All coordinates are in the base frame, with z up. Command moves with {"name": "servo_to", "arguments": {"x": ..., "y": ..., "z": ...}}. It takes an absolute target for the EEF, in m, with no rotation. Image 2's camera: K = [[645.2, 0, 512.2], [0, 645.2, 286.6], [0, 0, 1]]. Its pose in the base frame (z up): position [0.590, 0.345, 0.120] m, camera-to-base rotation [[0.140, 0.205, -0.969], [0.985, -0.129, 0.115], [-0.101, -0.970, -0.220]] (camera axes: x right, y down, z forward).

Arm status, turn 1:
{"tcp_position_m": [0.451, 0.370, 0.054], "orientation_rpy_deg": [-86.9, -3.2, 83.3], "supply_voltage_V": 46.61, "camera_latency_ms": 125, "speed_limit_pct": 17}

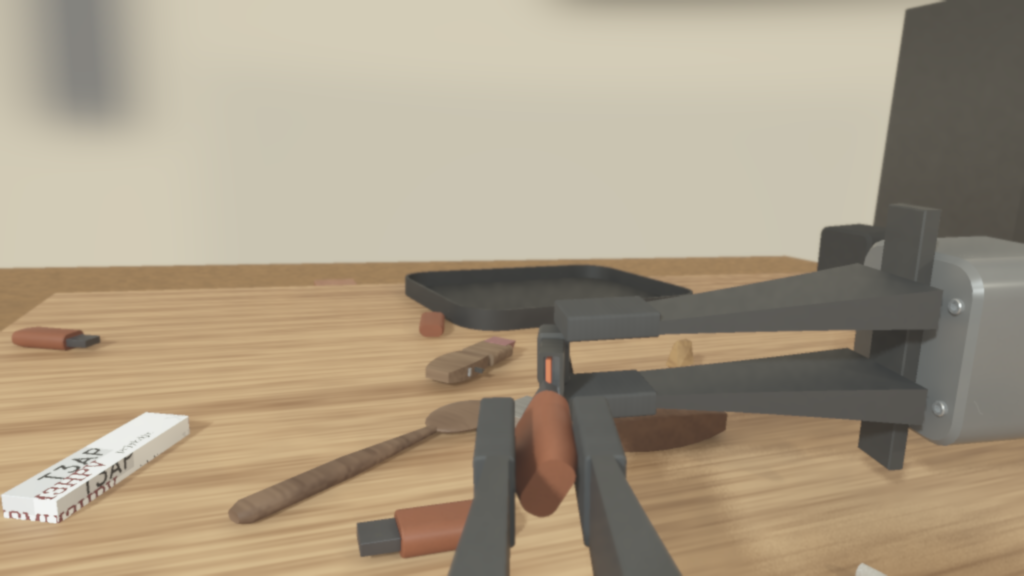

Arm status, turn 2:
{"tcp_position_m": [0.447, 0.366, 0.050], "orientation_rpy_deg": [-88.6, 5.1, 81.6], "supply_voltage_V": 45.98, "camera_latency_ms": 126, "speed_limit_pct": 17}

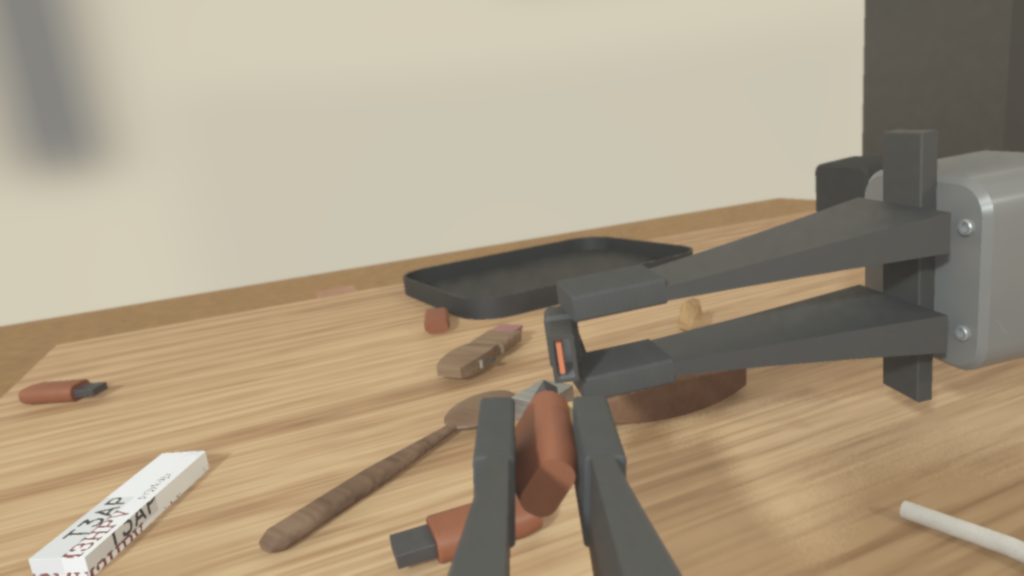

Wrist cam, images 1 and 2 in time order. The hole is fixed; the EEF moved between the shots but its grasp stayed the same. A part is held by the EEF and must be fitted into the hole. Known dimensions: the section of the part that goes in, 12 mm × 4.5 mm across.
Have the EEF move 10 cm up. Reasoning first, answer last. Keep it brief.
Now at [0.447, 0.366, 0.050]
Move by [0.000, 0.000, 0.100]
x: 0.447 + 0.000 = 0.447
y: 0.366 + 0.000 = 0.366
z: 0.050 + 0.100 = 0.150
Final answer: {"name": "servo_to", "arguments": {"x": 0.447, "y": 0.366, "z": 0.150}}
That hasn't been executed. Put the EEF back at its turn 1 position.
{"name": "servo_to", "arguments": {"x": 0.451, "y": 0.370, "z": 0.054}}
